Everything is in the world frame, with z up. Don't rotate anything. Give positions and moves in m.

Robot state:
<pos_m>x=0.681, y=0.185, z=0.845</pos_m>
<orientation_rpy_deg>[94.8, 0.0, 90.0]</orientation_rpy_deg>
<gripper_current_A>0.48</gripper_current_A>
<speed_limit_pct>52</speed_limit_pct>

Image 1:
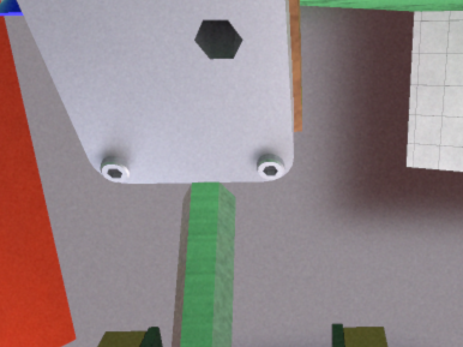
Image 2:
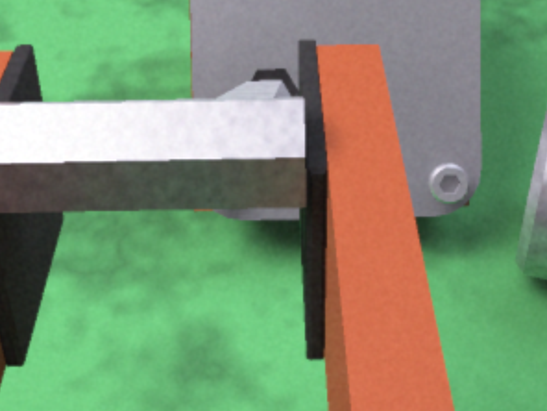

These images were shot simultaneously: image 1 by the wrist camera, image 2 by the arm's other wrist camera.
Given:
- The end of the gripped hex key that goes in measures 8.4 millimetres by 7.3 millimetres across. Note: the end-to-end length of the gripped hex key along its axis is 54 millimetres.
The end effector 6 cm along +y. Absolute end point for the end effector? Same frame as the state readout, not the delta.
x=0.681, y=0.245, z=0.845

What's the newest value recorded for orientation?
[94.8, 0.0, 90.0]
